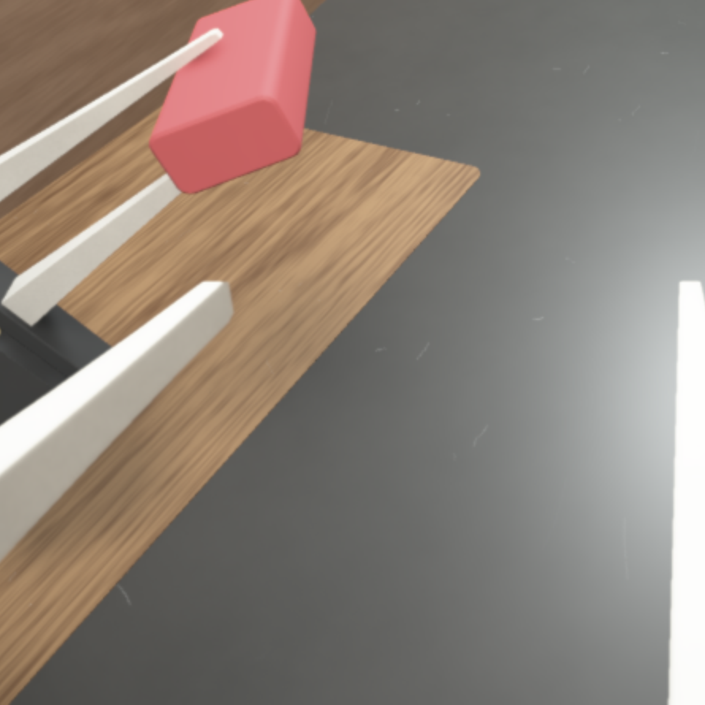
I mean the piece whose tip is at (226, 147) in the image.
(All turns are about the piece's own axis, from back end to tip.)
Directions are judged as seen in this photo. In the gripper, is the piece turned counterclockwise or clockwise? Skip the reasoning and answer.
clockwise
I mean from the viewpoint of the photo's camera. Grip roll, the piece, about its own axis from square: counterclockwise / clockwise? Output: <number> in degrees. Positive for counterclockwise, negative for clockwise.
-15
